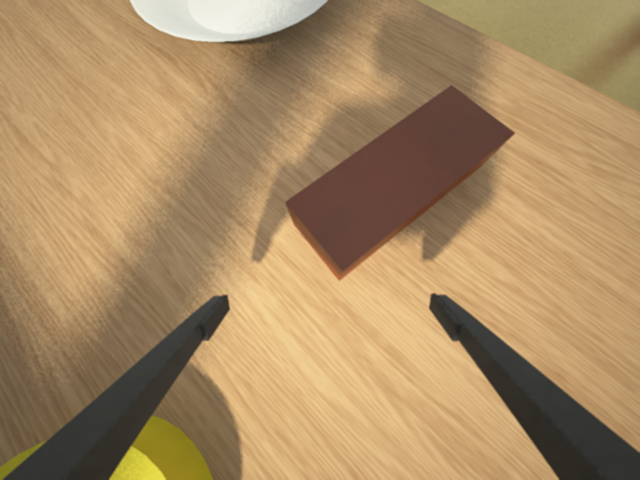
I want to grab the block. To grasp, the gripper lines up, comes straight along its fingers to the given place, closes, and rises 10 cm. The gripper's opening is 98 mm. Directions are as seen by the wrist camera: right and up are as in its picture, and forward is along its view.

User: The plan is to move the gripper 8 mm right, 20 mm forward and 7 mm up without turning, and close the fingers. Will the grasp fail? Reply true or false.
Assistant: true

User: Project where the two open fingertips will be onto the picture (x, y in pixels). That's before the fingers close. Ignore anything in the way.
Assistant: (257, 280) and (427, 278)

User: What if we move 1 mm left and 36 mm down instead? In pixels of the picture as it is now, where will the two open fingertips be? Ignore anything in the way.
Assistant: (227, 374) and (427, 375)

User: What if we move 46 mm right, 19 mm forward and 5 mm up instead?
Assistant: (320, 284) and (494, 283)

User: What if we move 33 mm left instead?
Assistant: (163, 301) and (361, 300)

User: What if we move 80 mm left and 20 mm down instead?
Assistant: (68, 342) and (263, 342)

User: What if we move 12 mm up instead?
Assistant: (229, 278) and (429, 276)
